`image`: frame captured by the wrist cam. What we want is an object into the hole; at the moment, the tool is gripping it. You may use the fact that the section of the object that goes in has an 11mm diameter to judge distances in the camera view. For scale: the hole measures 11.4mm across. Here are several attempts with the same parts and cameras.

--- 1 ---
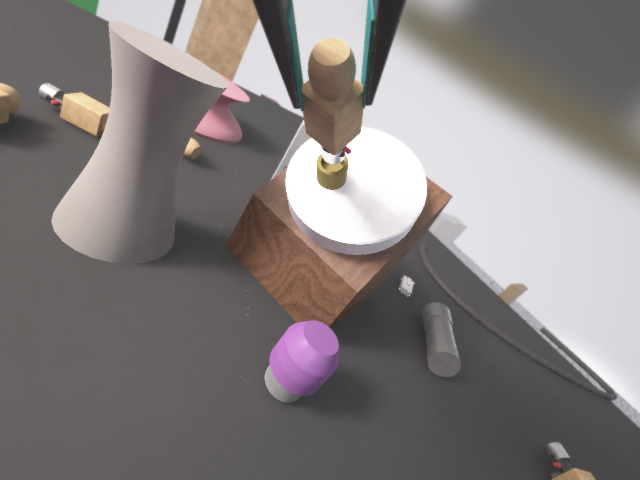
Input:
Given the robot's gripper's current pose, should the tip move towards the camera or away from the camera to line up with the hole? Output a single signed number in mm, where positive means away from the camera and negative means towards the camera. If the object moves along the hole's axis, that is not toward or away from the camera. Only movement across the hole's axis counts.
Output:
2.4

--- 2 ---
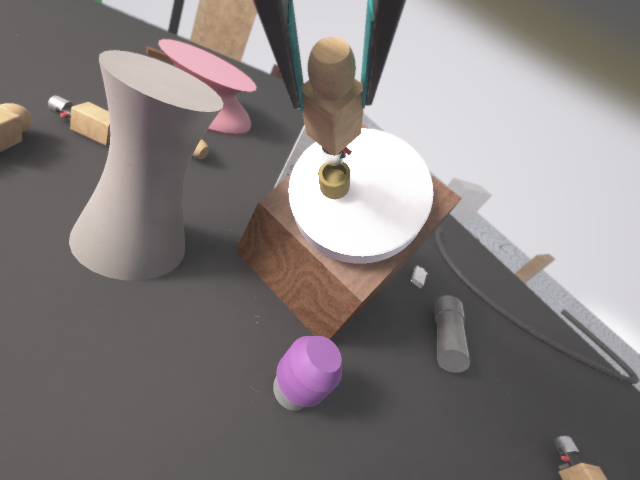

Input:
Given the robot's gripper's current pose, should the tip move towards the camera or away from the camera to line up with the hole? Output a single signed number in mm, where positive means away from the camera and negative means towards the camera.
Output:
-3.6

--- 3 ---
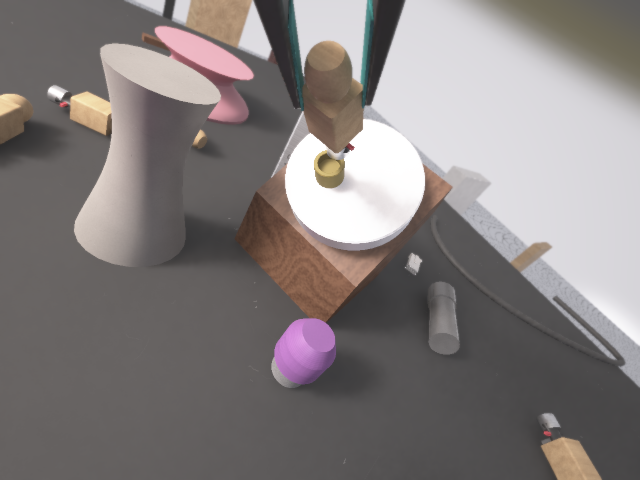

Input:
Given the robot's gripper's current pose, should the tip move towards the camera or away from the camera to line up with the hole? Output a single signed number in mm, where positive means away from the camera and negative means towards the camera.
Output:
0.1

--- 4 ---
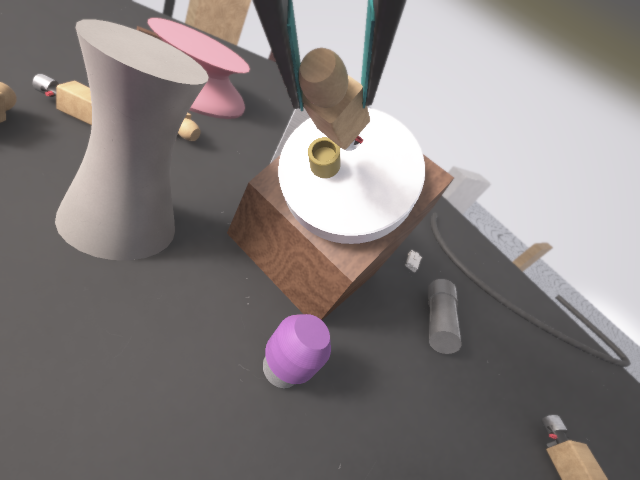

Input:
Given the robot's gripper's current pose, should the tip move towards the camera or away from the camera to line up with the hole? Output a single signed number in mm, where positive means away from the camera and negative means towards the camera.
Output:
-3.1

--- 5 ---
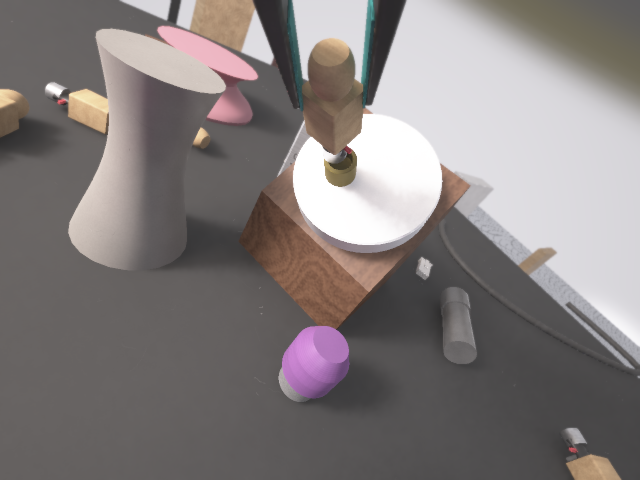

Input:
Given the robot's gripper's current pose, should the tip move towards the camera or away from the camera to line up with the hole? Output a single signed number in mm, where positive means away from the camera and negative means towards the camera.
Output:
-1.5

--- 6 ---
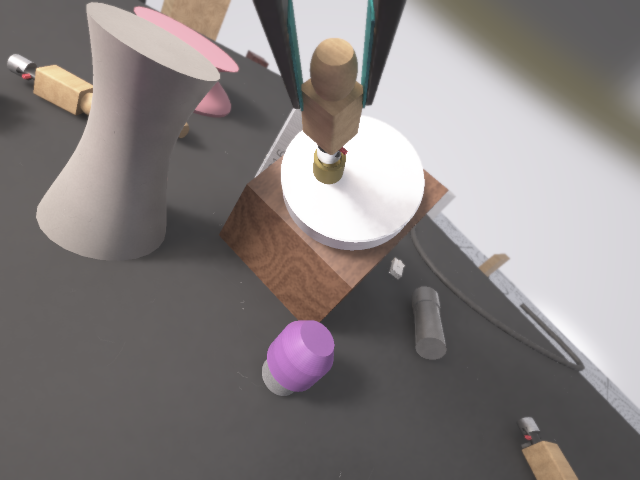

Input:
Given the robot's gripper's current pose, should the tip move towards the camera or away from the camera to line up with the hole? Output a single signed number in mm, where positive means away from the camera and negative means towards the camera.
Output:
1.3

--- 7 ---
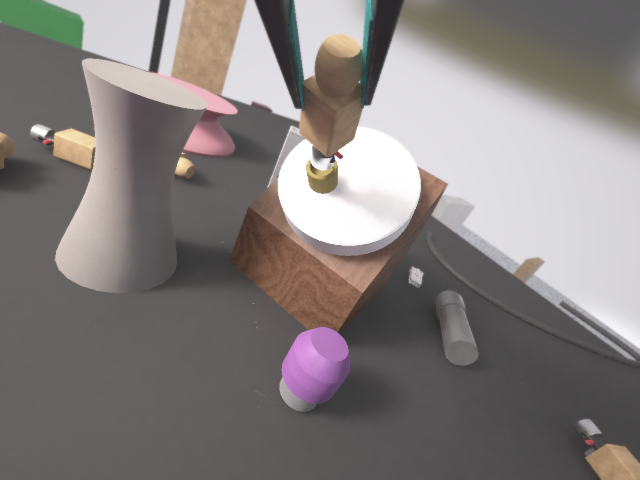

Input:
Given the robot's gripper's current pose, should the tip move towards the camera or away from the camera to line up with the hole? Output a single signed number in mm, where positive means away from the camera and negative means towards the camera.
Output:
4.3

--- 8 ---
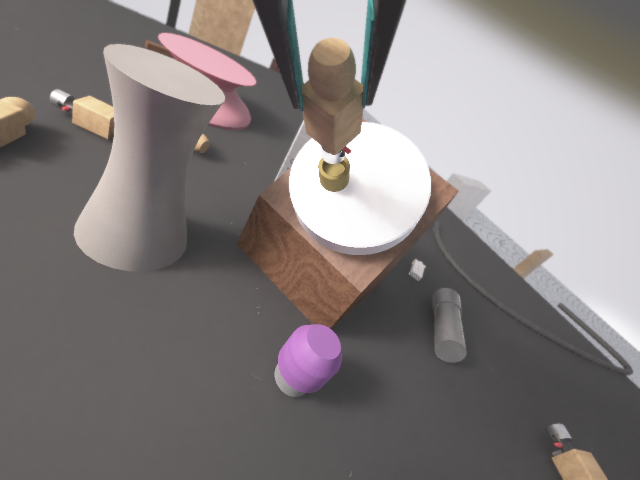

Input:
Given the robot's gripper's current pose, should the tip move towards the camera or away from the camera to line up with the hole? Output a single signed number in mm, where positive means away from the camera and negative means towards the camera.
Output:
0.0
